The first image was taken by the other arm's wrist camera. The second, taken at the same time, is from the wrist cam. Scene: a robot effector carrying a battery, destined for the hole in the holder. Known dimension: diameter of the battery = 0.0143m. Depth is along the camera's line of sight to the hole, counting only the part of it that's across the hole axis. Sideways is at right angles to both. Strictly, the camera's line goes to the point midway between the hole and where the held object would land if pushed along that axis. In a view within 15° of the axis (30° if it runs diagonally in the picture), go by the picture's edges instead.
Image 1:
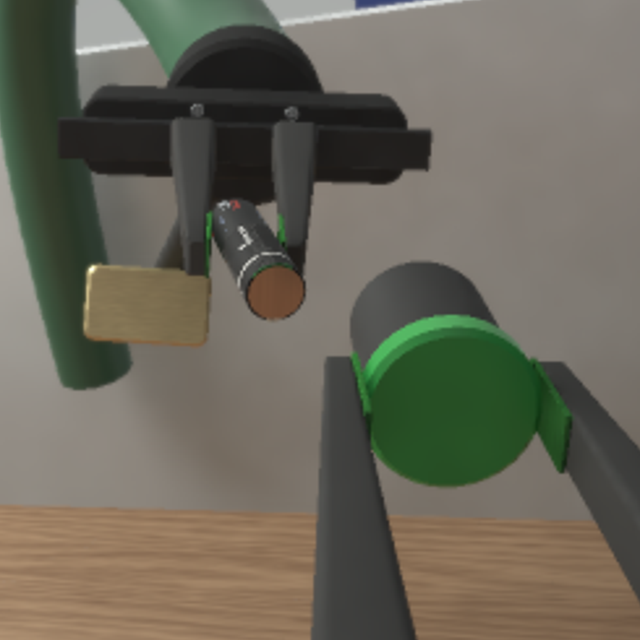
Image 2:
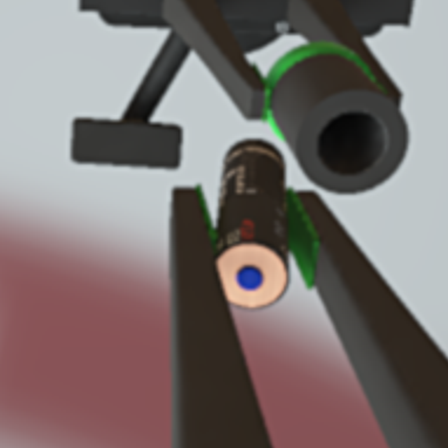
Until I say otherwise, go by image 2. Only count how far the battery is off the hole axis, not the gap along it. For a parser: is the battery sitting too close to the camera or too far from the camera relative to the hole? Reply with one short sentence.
It is too close to the camera.
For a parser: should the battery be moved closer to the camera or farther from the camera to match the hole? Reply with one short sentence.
It should be moved farther from the camera.
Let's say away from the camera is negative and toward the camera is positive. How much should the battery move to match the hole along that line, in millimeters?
-18.0 mm
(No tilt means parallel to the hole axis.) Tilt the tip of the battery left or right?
Left
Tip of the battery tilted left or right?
Right
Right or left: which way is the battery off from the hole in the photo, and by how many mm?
Left, 22.6 mm
